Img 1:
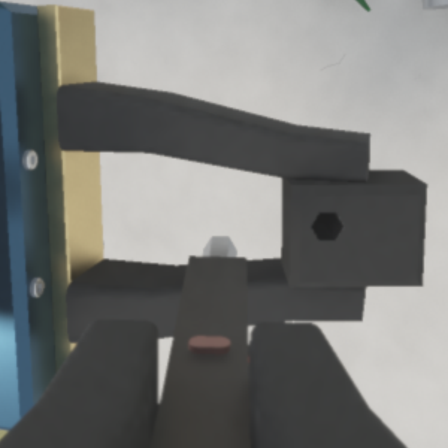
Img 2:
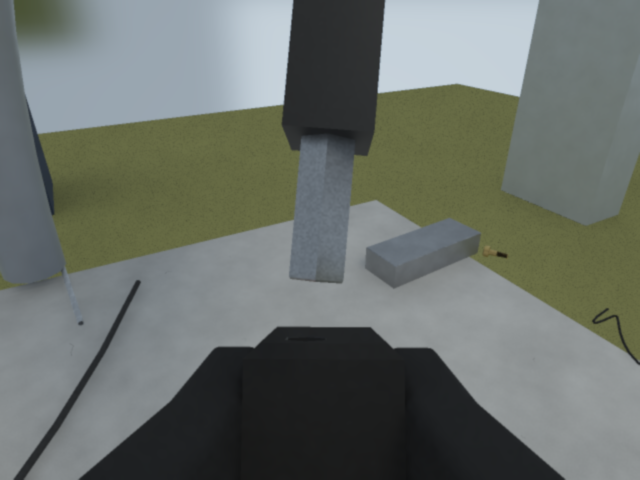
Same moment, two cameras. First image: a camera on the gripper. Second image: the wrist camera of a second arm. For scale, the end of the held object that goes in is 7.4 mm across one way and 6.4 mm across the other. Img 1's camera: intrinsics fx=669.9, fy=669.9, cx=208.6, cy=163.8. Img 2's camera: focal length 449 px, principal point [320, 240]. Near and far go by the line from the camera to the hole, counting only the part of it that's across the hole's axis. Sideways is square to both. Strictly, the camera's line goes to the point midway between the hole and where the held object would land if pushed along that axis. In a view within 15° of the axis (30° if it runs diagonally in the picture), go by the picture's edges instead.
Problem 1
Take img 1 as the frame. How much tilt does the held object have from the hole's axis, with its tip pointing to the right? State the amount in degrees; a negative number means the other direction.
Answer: +4
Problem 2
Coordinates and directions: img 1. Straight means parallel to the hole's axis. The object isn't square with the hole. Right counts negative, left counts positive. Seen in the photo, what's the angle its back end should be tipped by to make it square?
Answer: -4°
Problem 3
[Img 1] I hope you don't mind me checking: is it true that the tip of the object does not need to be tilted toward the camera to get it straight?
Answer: Yes
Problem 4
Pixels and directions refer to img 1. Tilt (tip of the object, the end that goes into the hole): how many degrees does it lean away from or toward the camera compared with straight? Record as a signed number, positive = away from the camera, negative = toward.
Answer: -4°
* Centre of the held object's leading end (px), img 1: [220, 249]
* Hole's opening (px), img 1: [327, 226]
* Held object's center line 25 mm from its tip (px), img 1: [216, 299]
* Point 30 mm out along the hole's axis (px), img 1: [355, 267]
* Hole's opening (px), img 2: [306, 338]
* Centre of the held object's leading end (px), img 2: [316, 280]
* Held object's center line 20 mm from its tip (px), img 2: [330, 118]
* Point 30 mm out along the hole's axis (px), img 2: [307, 170]
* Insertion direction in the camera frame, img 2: [0.00, 1.00, -0.10]
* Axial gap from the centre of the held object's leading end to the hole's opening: 9.9 mm
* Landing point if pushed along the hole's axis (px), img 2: [316, 364]
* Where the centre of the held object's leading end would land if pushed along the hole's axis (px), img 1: [219, 236]
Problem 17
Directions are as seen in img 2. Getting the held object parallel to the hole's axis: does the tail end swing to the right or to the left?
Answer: Left
